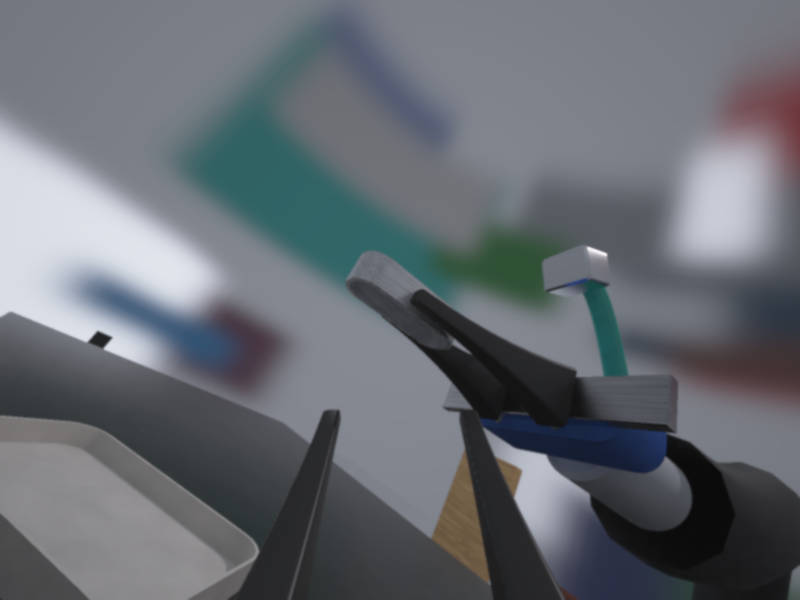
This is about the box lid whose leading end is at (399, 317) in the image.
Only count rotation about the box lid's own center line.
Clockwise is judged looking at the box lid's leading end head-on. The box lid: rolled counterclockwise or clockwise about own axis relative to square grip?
clockwise
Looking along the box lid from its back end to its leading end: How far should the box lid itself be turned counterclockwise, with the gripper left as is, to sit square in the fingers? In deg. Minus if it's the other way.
-4.0
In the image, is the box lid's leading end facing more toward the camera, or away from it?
toward
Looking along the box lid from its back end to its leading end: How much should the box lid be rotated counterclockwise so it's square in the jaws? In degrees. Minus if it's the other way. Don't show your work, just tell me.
-4.0
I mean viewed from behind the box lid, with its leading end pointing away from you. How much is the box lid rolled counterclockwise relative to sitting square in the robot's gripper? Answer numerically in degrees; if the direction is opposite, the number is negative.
4.0
